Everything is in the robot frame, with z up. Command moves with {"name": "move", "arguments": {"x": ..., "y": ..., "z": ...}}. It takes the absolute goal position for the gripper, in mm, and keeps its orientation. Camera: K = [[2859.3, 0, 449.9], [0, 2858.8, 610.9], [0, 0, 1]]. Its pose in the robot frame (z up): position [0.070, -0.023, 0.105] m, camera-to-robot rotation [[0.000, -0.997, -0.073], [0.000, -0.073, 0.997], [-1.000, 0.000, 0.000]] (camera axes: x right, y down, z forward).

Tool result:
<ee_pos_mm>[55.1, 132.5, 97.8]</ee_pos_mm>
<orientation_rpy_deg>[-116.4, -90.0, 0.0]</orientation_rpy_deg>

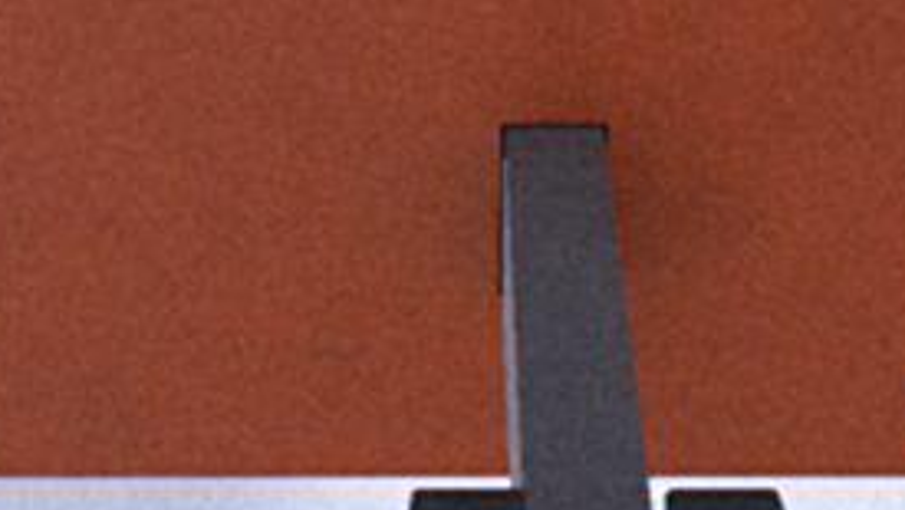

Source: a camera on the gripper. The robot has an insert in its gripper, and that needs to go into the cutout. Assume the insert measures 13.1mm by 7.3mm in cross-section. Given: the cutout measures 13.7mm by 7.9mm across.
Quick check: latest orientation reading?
[-116.4, -90.0, 0.0]

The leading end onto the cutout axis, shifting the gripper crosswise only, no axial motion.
{"name": "move", "arguments": {"x": 55.1, "y": 132.5, "z": 97.8}}
